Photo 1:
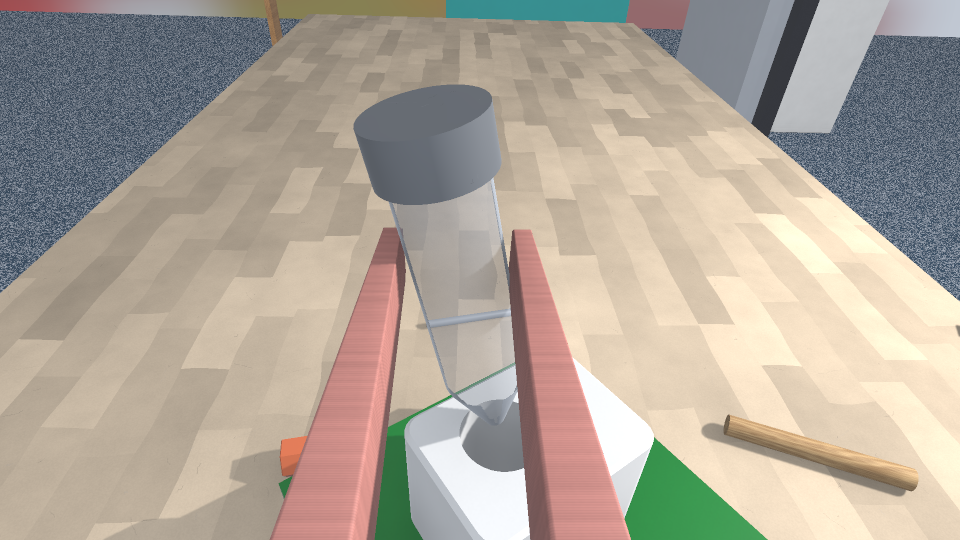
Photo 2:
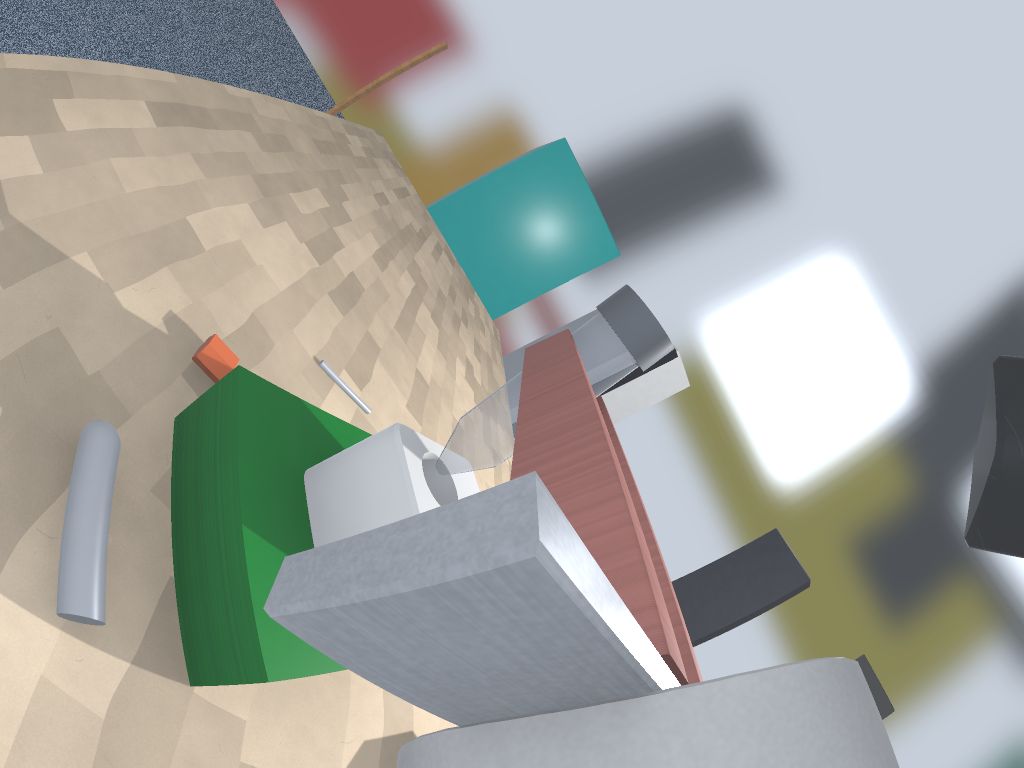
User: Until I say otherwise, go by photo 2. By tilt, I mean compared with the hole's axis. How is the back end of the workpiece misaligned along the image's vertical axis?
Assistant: Tilted up
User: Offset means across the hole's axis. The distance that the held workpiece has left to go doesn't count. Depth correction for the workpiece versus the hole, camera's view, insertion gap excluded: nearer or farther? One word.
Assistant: nearer
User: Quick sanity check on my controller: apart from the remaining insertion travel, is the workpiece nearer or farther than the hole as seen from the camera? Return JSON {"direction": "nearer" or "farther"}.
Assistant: {"direction": "farther"}
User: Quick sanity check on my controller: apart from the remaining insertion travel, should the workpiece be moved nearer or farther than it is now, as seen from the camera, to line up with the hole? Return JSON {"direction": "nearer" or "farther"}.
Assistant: {"direction": "nearer"}
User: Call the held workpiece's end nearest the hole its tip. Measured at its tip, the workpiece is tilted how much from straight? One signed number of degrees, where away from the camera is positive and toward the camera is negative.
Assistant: +7°
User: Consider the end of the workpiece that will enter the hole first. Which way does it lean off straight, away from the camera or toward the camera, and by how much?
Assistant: Away from the camera, 7°
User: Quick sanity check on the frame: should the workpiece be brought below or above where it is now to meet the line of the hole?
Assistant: Below
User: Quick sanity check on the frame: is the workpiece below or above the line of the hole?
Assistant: Above
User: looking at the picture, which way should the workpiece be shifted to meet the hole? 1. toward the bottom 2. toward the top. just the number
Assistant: 1
